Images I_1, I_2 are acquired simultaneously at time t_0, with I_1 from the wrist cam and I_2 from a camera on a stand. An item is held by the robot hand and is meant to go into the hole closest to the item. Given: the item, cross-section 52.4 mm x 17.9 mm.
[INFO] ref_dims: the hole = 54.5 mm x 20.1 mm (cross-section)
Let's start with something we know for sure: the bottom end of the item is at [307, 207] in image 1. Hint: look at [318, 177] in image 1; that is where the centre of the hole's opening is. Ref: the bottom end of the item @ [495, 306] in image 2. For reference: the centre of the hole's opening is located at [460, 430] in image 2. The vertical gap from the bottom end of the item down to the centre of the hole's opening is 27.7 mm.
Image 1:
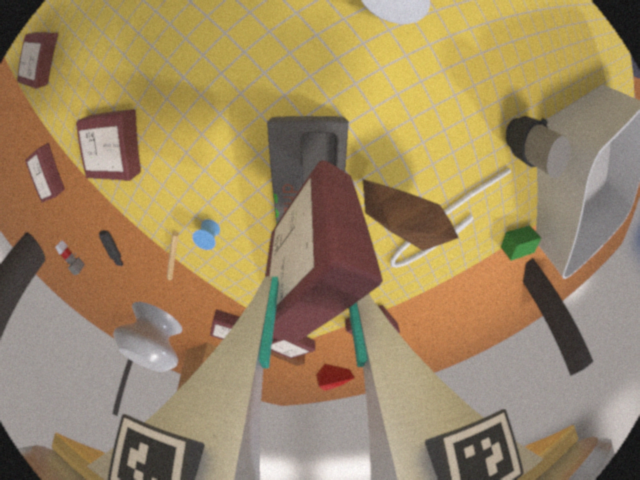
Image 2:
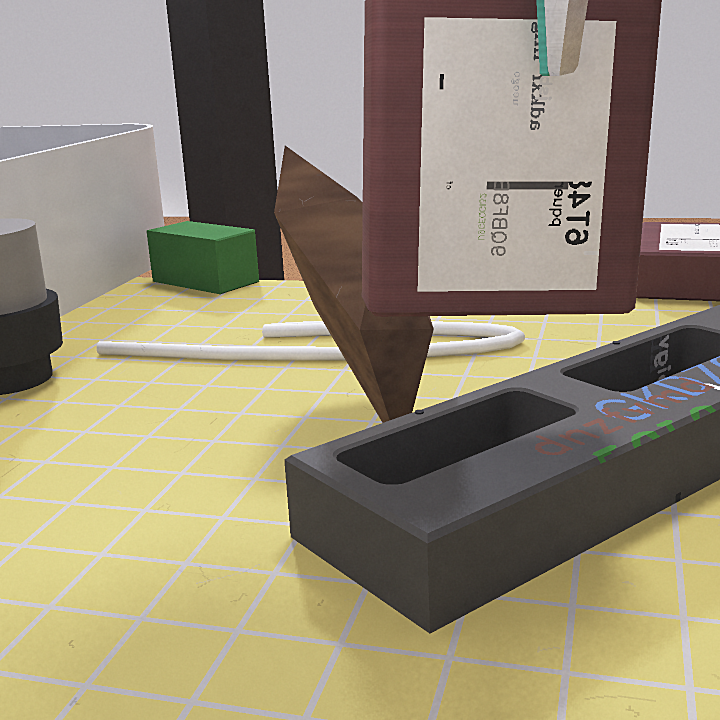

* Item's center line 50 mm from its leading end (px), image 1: [309, 294]
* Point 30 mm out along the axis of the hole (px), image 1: [320, 202]
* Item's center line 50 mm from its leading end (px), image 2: [507, 43]
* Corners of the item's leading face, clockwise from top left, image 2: [365, 299], [603, 297], [632, 313], [374, 316]
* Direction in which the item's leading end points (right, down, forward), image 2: [-0.01, 0.97, 0.26]
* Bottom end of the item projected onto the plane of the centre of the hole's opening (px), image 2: [495, 434]
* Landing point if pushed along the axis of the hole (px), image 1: [308, 183]
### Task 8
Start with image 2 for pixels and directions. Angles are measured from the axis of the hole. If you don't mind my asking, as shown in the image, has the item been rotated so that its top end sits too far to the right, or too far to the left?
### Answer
Its top end sits 2.8° too far to the right.
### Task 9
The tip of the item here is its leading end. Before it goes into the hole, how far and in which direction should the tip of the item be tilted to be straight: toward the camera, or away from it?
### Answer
4.3° away from the camera
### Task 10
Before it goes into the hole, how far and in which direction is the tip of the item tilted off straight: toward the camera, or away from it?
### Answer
4.3° toward the camera
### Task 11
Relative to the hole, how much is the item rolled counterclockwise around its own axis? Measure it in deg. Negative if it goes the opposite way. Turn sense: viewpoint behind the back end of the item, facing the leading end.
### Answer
-31.5
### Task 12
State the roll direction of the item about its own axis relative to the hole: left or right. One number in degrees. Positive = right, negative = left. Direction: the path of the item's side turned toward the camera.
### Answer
-31.5
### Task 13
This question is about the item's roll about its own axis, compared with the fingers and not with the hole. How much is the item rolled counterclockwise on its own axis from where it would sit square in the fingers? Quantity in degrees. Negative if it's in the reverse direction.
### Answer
-31.6
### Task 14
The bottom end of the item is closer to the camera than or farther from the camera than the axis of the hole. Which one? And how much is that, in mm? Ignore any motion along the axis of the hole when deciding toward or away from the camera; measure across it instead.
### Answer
Closer, 1.8 mm
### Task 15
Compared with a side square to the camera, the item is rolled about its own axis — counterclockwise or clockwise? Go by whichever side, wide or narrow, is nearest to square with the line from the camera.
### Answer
Counterclockwise
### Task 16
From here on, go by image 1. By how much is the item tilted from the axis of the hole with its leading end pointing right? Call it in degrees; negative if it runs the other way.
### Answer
-1.0
